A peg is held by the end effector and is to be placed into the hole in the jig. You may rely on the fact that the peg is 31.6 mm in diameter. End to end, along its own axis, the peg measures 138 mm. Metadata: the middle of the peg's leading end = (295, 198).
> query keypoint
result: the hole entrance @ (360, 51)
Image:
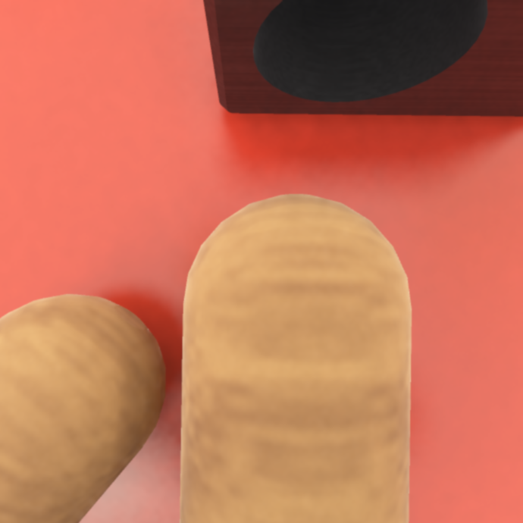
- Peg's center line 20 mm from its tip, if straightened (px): (294, 335)
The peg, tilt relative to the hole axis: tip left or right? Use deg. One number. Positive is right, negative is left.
+0.5
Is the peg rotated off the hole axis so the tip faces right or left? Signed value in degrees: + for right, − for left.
+0.5
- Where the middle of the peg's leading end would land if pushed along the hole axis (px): (295, 47)
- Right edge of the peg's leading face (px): (316, 198)
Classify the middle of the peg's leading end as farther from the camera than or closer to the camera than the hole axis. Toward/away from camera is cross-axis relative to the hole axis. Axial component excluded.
Closer
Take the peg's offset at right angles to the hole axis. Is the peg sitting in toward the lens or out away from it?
in
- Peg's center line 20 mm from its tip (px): (293, 335)
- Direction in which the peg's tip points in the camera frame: [0.02, -1.00, 0.00]
